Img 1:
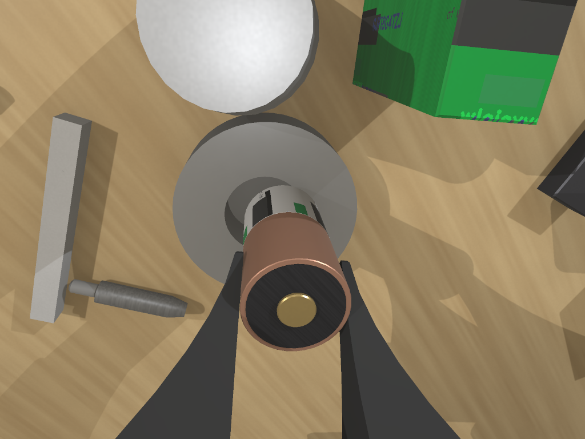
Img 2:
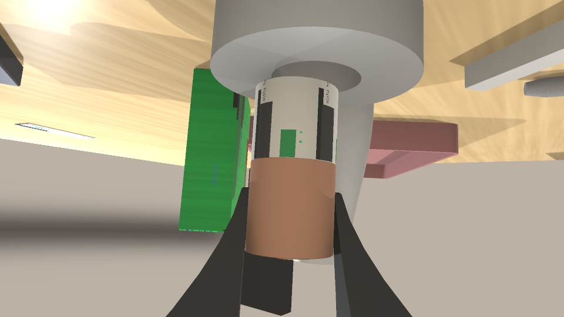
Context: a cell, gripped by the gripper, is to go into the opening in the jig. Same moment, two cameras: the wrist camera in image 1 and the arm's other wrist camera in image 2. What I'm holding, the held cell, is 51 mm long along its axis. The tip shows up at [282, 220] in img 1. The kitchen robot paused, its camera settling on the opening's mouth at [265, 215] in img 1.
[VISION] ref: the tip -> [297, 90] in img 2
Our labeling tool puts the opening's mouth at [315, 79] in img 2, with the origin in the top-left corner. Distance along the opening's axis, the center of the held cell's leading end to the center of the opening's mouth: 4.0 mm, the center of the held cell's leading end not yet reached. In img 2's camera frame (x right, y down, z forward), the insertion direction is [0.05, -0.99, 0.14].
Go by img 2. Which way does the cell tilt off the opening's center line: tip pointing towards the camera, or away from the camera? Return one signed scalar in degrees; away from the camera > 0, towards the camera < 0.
0.0
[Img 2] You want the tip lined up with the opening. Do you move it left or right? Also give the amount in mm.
6 mm right
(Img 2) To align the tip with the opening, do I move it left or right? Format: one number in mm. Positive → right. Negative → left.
6
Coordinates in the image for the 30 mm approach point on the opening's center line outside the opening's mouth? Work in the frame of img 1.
[267, 256]
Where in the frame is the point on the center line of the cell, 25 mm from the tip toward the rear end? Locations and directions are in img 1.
[287, 255]
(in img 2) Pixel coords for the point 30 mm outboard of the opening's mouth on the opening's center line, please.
[311, 173]
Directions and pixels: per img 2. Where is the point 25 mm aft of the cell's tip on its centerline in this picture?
[293, 169]
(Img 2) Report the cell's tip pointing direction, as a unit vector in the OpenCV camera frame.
[0.05, -0.99, 0.14]
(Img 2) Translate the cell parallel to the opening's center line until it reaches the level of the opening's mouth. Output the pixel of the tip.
[297, 78]
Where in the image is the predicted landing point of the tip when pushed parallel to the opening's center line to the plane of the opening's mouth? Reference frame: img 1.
[281, 215]
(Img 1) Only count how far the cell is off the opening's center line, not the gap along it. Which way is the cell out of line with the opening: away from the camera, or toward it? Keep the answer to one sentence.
It is out of line away from the camera.
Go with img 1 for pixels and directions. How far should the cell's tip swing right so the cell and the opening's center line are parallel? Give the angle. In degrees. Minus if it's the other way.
0.0
